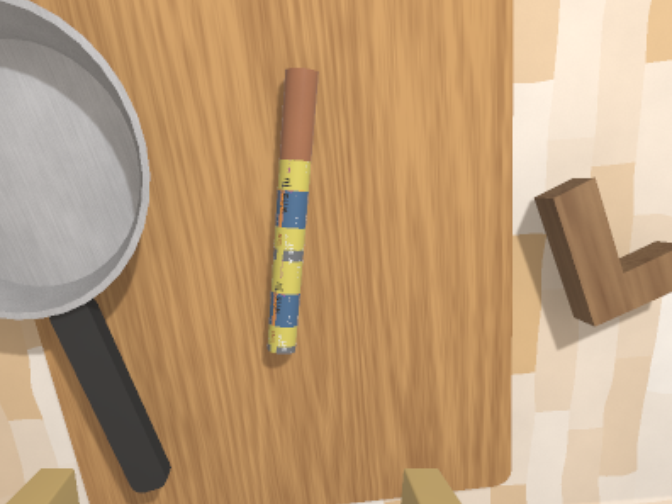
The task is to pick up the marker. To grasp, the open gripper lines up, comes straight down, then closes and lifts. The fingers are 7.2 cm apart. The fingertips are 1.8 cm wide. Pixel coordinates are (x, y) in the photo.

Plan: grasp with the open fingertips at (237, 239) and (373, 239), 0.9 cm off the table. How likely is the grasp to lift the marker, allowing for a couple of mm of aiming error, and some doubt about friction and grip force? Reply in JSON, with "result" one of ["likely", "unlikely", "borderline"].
{"result": "borderline"}
